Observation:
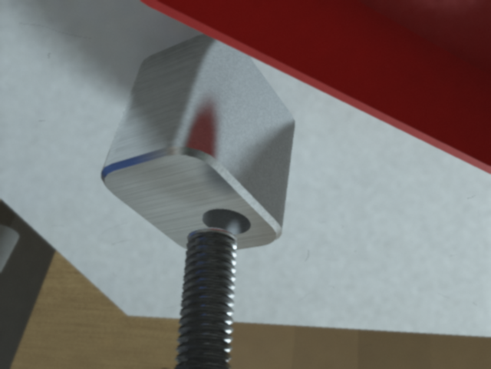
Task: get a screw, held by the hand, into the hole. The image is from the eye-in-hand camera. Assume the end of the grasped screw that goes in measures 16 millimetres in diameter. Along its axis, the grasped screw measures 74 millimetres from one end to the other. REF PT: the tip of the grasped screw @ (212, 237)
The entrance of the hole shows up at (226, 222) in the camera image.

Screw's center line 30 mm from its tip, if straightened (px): (193, 331)
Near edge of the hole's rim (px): (228, 209)
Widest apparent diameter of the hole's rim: 50 px
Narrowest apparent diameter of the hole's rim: 24 px
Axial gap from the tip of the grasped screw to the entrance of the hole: 11.1 mm
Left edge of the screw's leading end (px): (189, 235)
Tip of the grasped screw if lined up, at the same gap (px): (220, 251)
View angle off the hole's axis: 61 degrees
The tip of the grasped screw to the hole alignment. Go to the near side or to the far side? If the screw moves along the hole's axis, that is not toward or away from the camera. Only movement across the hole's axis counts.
Far side
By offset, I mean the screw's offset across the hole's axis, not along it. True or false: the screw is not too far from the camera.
True
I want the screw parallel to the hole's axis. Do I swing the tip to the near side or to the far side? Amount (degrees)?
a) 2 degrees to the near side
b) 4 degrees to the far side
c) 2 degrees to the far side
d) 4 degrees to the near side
b
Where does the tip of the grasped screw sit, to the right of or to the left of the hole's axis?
Left
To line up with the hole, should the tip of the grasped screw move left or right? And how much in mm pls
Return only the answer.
Right, 3.4 mm
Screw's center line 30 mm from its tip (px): (205, 335)
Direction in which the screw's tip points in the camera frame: [0.04, -0.87, 0.49]
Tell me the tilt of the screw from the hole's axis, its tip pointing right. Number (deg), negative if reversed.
-7
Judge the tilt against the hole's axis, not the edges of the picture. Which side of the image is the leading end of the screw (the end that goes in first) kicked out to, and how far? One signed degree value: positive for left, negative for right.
7°
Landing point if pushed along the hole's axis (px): (218, 207)
